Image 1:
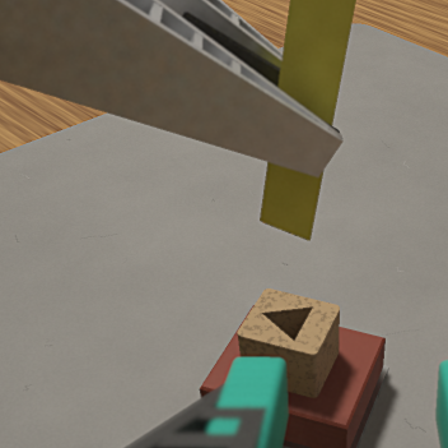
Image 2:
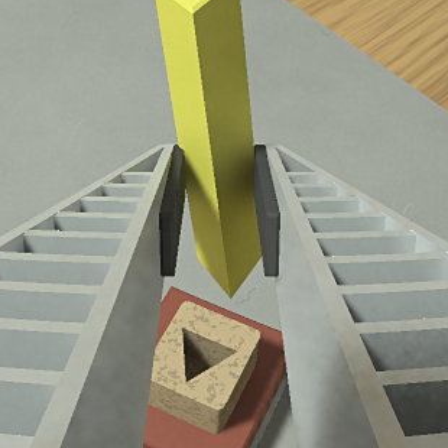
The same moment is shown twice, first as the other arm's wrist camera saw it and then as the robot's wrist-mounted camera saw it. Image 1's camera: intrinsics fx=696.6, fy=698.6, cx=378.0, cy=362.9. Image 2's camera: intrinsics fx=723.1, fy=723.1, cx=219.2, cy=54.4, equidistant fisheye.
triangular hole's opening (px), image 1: (289, 319)
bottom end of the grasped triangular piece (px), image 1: (291, 226)
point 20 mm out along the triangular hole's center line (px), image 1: (286, 261)
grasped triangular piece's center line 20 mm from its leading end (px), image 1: (305, 143)
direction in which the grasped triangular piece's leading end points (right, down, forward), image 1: [-0.23, 0.77, 0.59]
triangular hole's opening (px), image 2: (202, 353)
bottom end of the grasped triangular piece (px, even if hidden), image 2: (230, 272)
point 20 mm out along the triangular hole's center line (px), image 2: (202, 312)
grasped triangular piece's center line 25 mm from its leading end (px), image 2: (217, 172)
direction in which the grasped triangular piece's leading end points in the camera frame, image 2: [0.10, 0.86, 0.49]
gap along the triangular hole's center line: 34.1 mm
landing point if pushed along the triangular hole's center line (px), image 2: (225, 348)
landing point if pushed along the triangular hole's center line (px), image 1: (296, 333)
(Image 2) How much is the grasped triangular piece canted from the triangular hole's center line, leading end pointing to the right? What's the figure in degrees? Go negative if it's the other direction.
7
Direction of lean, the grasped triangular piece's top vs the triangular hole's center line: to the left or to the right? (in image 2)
left
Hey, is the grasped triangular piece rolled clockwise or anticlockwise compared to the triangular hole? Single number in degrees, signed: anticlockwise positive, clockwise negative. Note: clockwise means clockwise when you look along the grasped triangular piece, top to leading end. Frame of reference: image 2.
25
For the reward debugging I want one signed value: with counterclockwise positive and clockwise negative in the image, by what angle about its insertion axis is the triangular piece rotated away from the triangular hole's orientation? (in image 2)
25°
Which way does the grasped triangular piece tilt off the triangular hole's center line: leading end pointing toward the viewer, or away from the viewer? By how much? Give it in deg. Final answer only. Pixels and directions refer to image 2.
11 degrees toward
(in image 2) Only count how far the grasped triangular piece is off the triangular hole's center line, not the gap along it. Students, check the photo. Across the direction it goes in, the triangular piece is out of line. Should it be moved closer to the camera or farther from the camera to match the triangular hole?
Closer
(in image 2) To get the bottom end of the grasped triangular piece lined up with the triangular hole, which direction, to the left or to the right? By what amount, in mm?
5.3 mm left
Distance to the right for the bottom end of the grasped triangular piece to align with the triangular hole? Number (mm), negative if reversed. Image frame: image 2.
-5.3
